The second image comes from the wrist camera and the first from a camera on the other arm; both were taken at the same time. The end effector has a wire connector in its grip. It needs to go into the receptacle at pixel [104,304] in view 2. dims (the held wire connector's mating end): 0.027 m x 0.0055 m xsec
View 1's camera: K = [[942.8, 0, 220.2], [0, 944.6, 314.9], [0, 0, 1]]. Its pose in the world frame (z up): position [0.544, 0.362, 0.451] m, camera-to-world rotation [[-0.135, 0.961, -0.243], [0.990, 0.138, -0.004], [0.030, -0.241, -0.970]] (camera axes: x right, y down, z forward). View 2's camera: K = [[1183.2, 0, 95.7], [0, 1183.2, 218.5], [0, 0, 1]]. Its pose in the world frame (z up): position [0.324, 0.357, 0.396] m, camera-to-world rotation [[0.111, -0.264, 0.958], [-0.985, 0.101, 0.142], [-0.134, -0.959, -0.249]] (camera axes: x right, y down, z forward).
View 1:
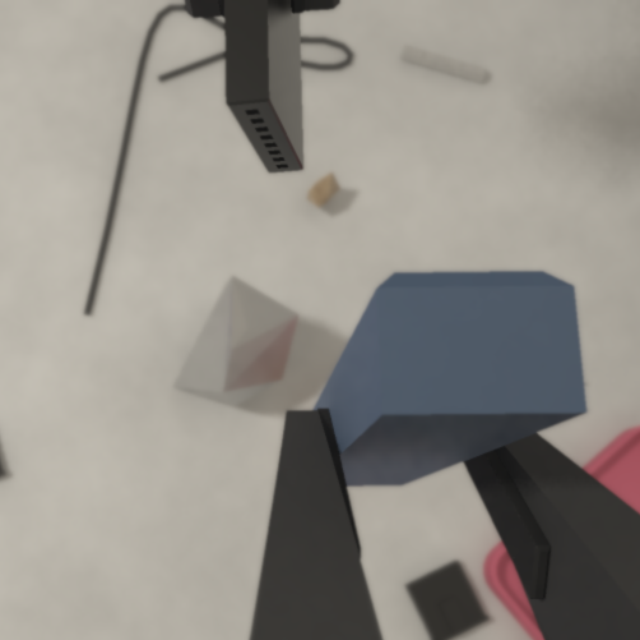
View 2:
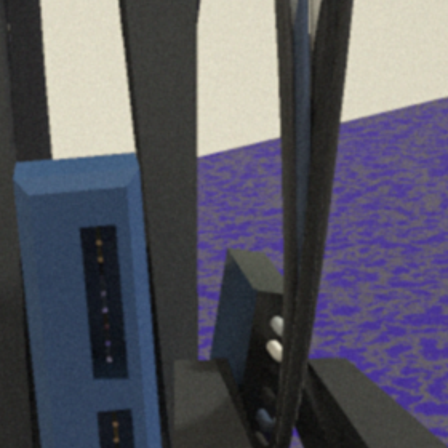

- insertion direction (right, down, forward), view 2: [-0.03, -0.25, 0.97]
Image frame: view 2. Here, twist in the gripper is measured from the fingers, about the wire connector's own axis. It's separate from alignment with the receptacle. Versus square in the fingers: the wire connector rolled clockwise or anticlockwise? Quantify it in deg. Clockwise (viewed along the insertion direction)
8° clockwise
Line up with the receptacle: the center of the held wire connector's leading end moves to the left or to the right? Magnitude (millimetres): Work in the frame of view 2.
18 mm left
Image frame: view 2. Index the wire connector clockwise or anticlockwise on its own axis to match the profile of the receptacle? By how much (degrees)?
13° anticlockwise
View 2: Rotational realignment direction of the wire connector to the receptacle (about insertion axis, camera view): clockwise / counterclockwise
counterclockwise
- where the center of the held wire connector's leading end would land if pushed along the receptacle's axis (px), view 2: [211, 288]
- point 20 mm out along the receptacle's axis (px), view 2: [109, 346]
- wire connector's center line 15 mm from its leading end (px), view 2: [246, 368]
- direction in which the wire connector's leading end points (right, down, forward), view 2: [-0.02, -0.18, 0.98]
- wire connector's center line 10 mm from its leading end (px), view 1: [267, 72]
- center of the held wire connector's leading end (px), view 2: [231, 337]
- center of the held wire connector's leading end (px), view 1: [268, 141]
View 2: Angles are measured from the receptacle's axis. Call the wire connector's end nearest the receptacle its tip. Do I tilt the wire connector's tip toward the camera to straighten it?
Yes.
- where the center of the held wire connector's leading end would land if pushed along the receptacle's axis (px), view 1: [272, 314]
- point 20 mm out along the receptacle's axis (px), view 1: [402, 172]
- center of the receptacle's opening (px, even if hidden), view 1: [410, 315]
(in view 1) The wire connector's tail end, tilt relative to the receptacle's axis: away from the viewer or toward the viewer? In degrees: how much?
4° toward
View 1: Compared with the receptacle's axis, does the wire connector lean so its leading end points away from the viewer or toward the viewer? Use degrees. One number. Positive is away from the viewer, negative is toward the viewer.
4
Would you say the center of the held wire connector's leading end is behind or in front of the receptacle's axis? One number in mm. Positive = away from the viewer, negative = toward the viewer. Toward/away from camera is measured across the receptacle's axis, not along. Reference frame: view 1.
-3
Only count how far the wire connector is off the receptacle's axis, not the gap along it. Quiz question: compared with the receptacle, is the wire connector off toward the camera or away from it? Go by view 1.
Toward it
